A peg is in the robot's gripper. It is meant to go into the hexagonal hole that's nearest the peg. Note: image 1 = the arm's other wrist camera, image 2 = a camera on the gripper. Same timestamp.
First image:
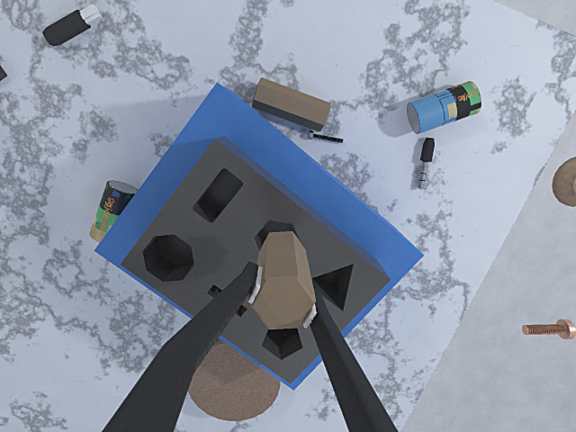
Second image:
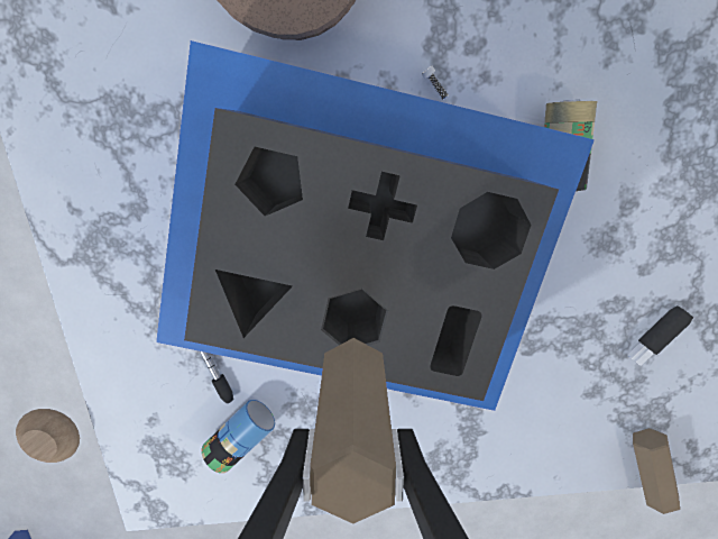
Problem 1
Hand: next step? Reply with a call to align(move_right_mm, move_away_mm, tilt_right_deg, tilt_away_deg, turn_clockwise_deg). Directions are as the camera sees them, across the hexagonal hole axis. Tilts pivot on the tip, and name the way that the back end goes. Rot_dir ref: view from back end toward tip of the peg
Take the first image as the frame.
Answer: align(-3.5, 6.4, 0, 1, 13)
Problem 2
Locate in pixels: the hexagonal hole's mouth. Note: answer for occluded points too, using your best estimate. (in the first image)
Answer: (277, 242)
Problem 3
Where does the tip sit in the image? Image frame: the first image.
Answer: (282, 250)
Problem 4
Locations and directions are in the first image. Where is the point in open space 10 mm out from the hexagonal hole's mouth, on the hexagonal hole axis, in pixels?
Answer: (277, 246)
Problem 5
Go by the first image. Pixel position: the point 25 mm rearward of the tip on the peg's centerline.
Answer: (282, 264)
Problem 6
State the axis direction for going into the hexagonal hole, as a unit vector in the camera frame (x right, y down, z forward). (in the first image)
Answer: [0.00, -0.25, 0.97]
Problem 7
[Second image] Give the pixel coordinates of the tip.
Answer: (353, 366)
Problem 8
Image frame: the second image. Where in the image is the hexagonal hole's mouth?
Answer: (354, 320)
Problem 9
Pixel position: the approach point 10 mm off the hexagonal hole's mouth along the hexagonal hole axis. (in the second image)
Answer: (354, 328)
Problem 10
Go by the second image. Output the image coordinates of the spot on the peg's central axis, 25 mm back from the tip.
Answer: (353, 397)
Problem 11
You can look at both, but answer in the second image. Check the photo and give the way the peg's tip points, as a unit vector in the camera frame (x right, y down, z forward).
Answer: [0.00, -0.31, 0.95]
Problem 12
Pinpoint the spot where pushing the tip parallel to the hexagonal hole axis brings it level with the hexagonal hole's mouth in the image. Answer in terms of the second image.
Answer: (353, 333)
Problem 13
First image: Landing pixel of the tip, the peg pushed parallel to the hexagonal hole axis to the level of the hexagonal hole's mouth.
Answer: (282, 234)
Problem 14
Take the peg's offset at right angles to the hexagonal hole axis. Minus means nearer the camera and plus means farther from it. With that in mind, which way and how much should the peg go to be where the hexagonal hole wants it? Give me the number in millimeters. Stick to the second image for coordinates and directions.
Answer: -7.3 mm
